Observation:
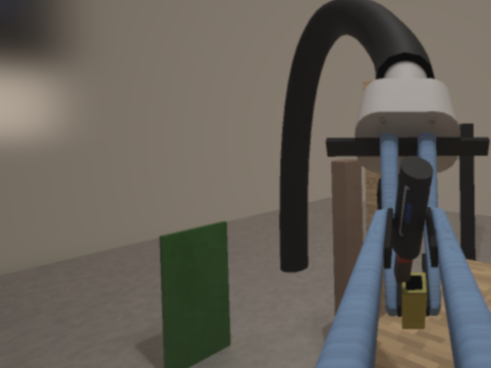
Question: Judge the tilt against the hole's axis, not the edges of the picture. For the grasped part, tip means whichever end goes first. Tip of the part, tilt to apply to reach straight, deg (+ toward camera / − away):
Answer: -6.9°
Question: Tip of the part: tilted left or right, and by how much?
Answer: Left by 5.9°
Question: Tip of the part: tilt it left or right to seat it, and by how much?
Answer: Right by 5.9°
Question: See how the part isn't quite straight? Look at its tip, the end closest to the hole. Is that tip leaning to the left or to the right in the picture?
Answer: Left
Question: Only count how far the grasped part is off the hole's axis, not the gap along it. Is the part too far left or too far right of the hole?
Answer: left
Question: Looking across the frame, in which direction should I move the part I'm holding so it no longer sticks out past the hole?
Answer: To the right.
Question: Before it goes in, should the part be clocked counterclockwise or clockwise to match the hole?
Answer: clockwise
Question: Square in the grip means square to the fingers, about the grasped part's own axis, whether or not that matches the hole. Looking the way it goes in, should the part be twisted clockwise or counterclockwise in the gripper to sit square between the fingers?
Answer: It should be twisted clockwise in the gripper.
